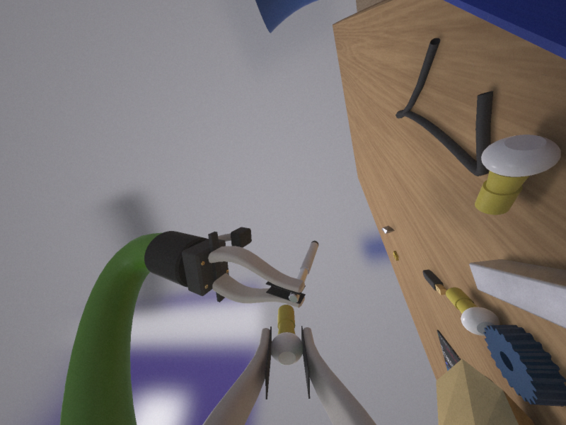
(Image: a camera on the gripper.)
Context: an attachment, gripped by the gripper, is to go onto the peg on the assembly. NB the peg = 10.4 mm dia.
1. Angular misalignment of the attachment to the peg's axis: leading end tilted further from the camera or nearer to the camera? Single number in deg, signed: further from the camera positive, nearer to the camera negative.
6

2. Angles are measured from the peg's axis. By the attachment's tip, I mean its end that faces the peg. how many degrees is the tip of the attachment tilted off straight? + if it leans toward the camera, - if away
-6°

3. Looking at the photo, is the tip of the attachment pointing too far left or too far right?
It's pointing too far left.

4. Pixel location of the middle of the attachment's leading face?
(286, 311)

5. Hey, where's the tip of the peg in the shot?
(293, 299)

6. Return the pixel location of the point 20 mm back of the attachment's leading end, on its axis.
(286, 329)

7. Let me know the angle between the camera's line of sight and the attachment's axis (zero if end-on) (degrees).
43°

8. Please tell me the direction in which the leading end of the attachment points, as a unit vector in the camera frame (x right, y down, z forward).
[0.00, -0.26, 0.97]

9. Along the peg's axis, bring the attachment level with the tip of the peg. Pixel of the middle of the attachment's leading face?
(292, 295)
